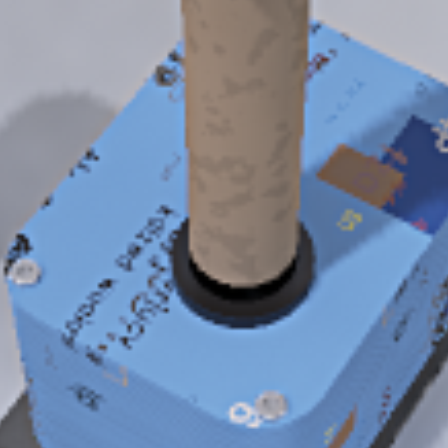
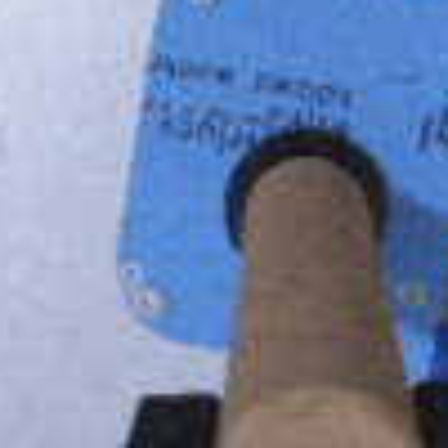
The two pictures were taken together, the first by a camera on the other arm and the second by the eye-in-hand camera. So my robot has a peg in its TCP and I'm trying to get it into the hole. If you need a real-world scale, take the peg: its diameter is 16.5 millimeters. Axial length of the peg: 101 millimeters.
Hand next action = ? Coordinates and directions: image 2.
It's lined up and straight, so push it straight in.
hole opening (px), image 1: (242, 256)
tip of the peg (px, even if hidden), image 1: (242, 244)
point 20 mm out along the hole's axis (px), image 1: (243, 178)
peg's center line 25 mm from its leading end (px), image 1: (244, 142)
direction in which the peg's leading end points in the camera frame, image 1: [-0.06, 0.49, 0.87]
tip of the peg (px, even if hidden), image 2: (306, 216)
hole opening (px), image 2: (306, 211)
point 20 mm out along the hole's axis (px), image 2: (308, 244)
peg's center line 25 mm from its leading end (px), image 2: (309, 260)
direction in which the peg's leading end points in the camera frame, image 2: [-0.06, -0.22, 0.97]
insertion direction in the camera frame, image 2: [-0.06, -0.22, 0.97]
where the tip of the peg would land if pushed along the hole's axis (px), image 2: (306, 211)
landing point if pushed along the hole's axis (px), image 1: (242, 256)
